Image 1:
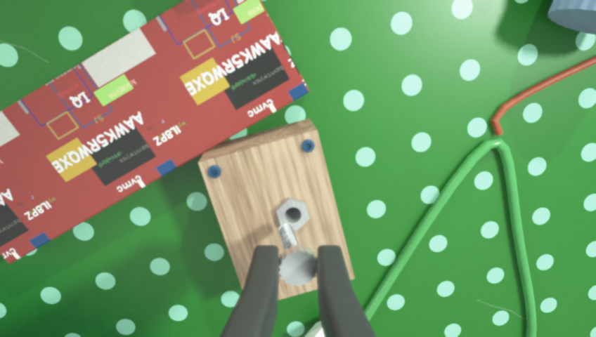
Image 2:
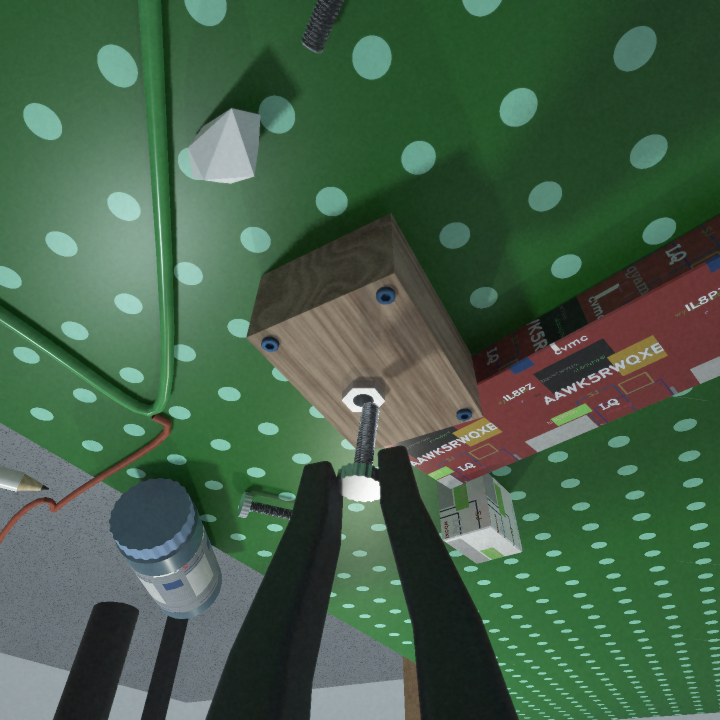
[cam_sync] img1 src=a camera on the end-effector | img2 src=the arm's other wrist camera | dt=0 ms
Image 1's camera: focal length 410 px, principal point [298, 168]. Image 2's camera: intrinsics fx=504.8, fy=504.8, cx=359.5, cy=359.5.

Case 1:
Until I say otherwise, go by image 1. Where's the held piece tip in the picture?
[285, 229]
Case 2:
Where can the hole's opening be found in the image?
[293, 215]
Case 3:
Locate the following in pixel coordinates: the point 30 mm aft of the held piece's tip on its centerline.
[298, 267]
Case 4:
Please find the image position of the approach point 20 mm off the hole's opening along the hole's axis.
[296, 234]
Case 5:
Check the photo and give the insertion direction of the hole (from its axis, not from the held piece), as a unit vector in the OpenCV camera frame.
[-0.08, -0.27, 0.96]
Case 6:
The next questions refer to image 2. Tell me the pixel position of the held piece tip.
[370, 407]
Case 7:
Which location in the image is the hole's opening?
[363, 400]
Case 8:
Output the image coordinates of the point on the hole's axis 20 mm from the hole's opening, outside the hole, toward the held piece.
[362, 449]
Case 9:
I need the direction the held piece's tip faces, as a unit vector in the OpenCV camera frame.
[0.12, -0.70, 0.70]
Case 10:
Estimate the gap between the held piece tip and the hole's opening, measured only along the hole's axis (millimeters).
6.7 mm
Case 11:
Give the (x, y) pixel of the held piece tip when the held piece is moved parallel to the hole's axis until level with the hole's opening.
[370, 392]
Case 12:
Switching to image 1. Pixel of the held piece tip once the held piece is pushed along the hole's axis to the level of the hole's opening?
[285, 223]
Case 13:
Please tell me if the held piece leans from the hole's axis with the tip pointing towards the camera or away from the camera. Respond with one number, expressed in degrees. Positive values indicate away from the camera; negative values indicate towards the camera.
-3.2
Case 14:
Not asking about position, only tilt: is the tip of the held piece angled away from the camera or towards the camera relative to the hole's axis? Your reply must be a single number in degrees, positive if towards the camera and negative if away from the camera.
3.2
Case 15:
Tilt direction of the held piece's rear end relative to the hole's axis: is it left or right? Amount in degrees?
Right, 5.3°
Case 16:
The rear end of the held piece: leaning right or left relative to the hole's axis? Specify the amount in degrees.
Right, 5.3°
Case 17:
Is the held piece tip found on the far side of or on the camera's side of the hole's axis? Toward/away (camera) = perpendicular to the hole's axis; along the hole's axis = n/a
Far side
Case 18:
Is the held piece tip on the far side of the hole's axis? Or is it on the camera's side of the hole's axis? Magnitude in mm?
Far side, 3.3 mm
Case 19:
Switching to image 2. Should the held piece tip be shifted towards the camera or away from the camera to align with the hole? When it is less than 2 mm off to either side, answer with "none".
Away
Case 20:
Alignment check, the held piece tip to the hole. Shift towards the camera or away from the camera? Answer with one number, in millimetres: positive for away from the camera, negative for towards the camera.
4.6
